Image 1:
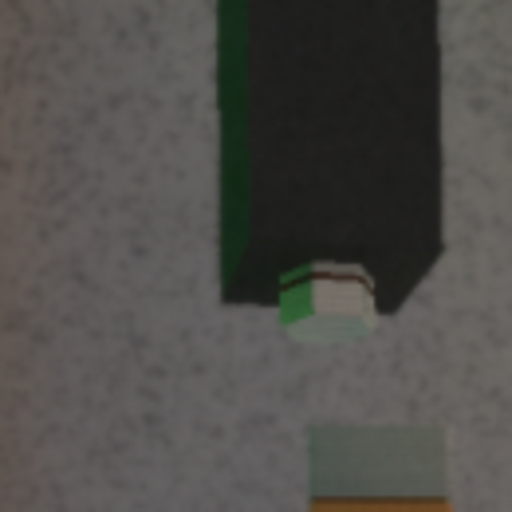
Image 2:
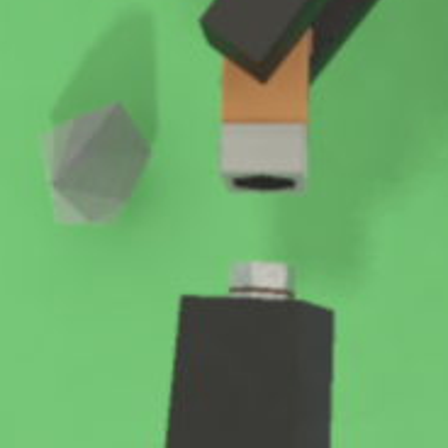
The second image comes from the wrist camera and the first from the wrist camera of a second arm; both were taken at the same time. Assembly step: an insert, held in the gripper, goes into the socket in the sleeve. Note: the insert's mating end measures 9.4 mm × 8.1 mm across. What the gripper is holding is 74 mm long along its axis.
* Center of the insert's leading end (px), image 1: [328, 329]
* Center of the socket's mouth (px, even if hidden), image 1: [378, 439]
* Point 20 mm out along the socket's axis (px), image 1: [377, 237]
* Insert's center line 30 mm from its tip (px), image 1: [324, 60]
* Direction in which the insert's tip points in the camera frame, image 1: [0.02, 0.90, -0.44]
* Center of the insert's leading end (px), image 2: [263, 265]
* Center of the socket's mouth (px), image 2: [264, 183]
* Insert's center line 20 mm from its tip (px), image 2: [254, 408]
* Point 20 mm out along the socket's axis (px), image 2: [260, 330]
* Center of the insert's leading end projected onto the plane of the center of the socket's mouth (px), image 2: [266, 191]
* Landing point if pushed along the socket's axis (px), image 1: [327, 440]

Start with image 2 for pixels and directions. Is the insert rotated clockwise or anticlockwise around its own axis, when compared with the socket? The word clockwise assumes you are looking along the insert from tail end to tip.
Anticlockwise

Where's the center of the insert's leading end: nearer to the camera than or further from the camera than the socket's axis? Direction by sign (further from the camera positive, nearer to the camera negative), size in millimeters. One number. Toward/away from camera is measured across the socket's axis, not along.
4.7

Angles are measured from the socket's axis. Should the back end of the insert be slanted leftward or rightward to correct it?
It should be slanted rightward.
